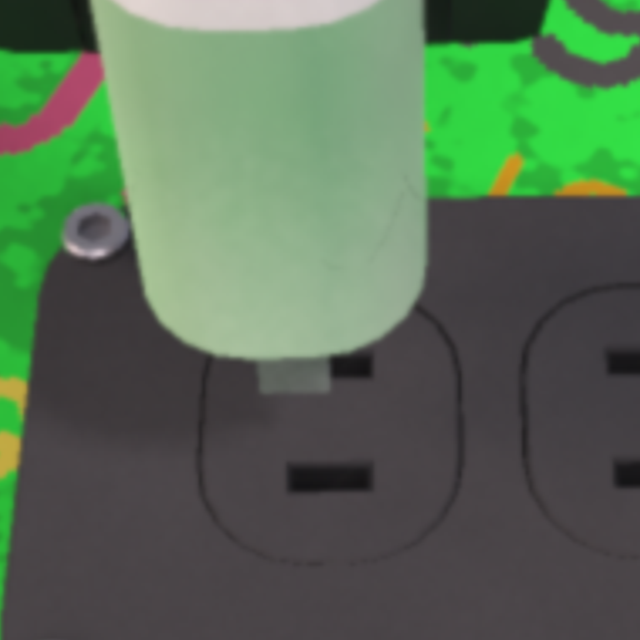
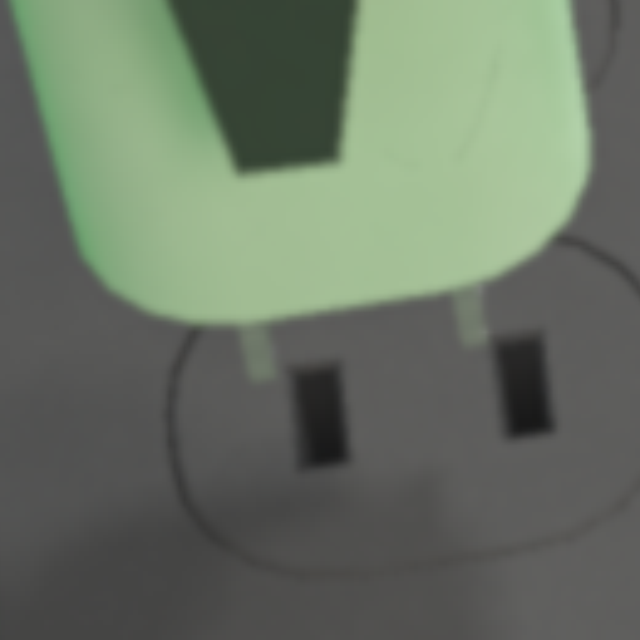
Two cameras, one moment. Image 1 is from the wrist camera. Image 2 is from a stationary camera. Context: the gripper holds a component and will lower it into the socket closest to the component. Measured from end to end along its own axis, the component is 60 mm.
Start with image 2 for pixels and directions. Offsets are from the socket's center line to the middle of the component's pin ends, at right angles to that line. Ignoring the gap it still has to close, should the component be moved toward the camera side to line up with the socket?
No
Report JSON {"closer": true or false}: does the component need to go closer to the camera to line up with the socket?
{"closer": false}
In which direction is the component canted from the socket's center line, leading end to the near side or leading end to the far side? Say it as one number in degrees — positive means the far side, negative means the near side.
0
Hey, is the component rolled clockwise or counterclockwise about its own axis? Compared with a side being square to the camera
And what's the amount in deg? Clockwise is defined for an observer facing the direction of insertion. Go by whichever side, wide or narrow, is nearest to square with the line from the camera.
3° clockwise
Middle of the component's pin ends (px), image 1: (296, 329)
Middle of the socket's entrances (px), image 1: (331, 419)
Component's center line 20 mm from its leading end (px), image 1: (283, 198)
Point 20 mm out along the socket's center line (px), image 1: (322, 300)
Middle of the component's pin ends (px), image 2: (364, 325)
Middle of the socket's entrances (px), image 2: (420, 399)
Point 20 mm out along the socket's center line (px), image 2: (381, 204)
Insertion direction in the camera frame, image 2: [0.01, 0.60, 0.80]
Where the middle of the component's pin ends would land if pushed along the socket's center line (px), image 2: (389, 440)
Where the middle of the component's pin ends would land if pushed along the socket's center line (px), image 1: (303, 400)
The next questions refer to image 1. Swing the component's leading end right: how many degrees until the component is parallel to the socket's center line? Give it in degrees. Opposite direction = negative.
0
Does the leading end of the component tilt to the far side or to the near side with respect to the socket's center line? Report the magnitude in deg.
0°
